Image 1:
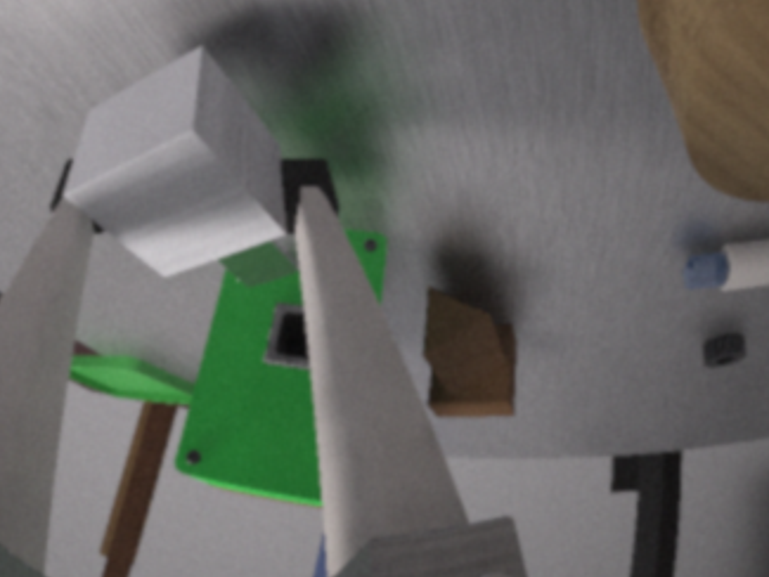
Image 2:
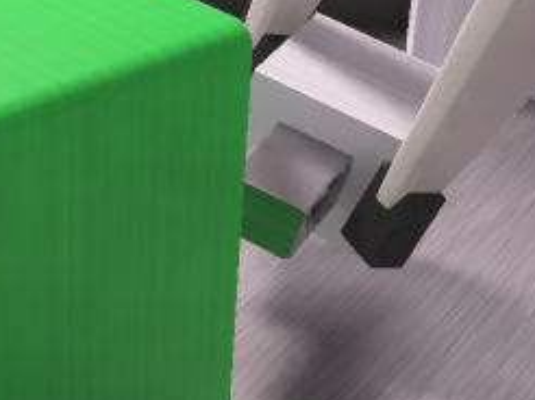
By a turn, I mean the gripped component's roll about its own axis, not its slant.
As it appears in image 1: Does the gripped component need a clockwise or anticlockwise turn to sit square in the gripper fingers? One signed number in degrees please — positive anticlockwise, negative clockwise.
3
